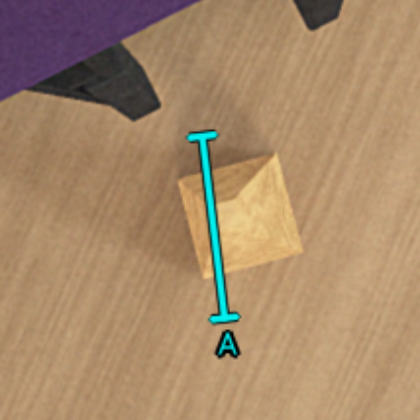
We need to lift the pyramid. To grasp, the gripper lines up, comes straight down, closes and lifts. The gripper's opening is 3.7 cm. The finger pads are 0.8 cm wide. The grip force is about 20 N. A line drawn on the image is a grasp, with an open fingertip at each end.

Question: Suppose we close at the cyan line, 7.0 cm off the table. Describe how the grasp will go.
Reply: The fingers miss it, and close on air.
